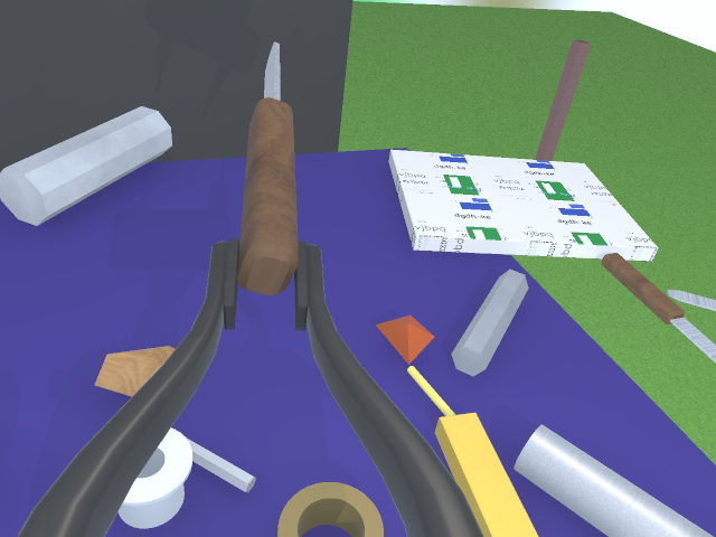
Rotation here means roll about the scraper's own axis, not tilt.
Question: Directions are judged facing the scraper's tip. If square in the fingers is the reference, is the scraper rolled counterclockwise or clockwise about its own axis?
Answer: counterclockwise

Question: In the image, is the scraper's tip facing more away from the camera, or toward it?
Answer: away

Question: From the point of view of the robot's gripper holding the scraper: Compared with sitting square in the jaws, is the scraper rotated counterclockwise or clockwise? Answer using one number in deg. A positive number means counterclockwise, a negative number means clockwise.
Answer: -17

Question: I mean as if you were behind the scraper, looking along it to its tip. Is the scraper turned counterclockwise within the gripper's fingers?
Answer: no

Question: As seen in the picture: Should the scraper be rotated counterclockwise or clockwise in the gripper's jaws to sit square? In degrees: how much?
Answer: counterclockwise, 17°
